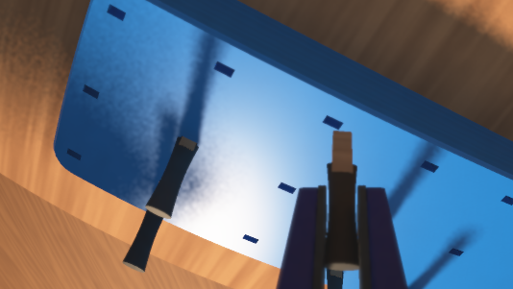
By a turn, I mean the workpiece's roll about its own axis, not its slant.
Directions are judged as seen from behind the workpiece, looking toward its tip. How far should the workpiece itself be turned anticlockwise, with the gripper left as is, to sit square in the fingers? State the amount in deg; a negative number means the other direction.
6
